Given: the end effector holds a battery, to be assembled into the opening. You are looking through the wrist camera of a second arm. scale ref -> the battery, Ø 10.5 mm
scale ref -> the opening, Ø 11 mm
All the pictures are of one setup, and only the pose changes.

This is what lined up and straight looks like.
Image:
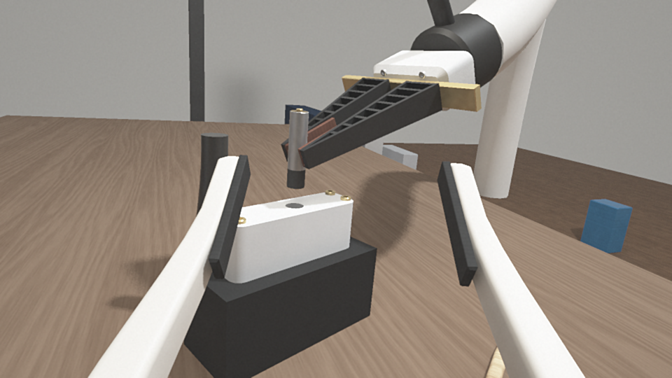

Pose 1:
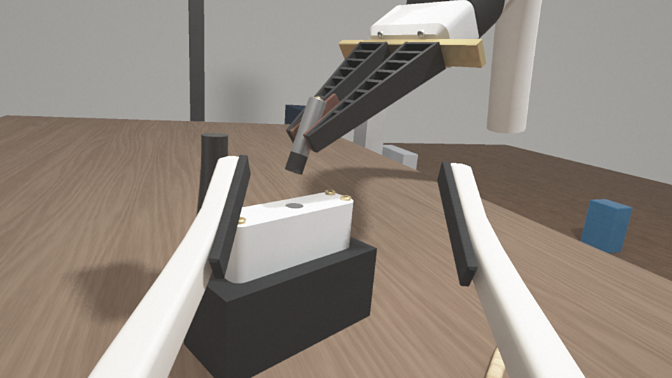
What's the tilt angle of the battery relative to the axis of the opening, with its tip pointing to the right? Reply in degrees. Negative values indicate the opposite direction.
-16
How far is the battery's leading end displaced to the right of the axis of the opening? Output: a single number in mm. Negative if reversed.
-2
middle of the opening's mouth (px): (294, 205)
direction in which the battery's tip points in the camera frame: [-0.32, 0.95, 0.00]

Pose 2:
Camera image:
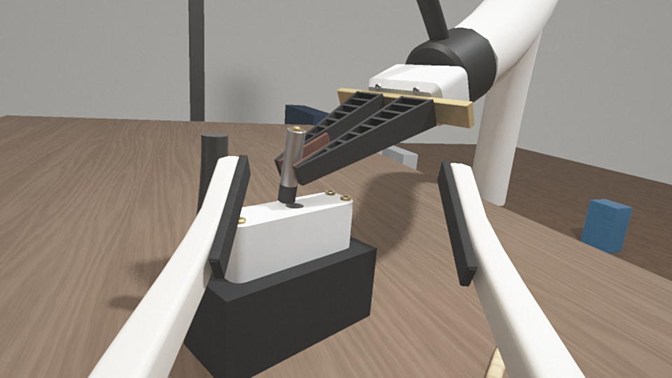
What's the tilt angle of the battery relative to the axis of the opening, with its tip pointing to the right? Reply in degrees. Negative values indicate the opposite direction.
-5
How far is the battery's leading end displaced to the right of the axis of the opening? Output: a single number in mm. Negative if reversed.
-5
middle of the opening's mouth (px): (294, 205)
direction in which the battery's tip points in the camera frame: [-0.18, 0.92, 0.36]

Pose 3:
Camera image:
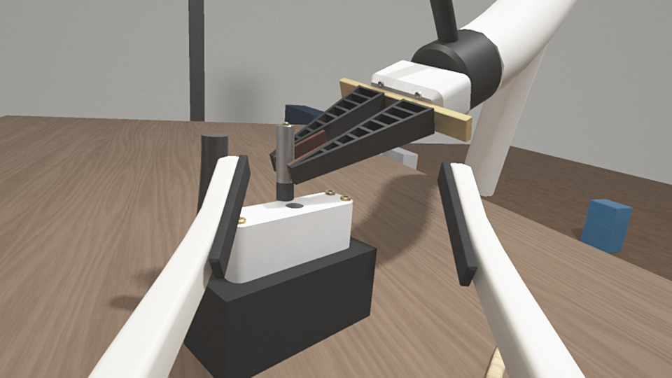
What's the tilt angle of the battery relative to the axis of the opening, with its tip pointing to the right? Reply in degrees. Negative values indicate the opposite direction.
2
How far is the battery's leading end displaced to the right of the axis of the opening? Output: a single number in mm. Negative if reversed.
-6
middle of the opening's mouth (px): (294, 205)
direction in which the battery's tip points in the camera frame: [-0.03, 0.98, 0.21]

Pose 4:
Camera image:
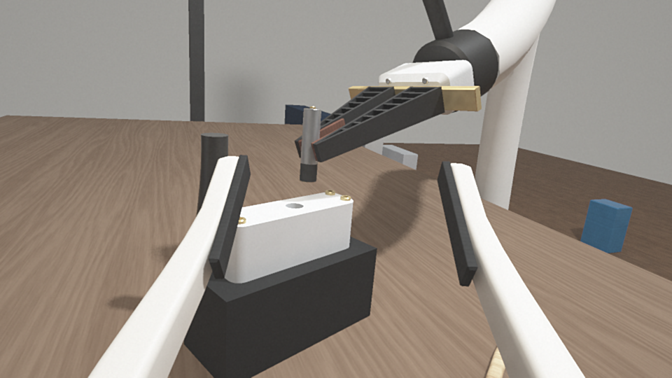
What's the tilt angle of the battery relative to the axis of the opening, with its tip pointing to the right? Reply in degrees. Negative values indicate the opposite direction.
0
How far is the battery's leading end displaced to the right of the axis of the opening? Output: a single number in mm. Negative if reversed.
7
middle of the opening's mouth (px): (294, 205)
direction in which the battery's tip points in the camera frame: [-0.08, 0.98, 0.16]

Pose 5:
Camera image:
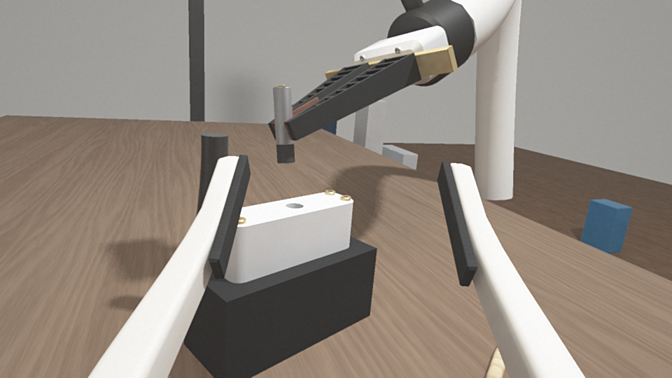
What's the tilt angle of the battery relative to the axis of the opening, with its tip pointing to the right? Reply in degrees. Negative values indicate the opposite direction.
6
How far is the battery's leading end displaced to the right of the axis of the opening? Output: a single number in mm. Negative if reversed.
-6
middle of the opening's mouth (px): (294, 205)
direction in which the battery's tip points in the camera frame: [0.04, 0.99, 0.13]

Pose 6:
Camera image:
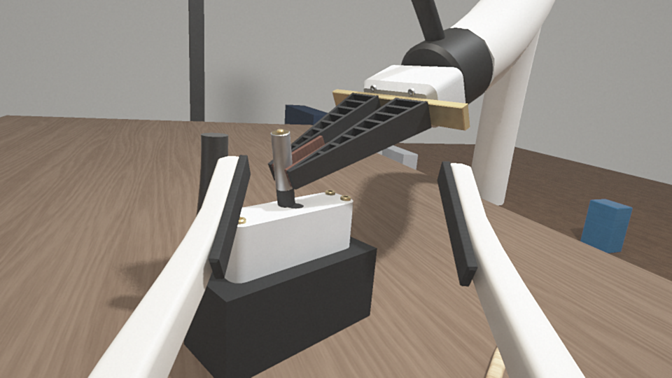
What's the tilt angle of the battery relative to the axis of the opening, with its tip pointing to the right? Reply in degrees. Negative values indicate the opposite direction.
7
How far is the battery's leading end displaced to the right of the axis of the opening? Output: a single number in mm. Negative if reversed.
-5
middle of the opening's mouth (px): (294, 205)
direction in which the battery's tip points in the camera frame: [0.02, 0.91, 0.41]

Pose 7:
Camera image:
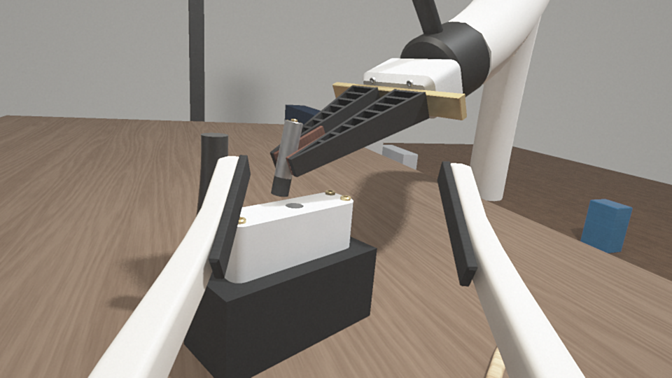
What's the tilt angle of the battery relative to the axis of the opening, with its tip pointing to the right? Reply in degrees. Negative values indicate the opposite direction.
-9
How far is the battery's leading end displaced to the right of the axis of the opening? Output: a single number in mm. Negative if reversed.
-9
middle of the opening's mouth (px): (294, 205)
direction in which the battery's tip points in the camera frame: [-0.21, 0.97, 0.14]
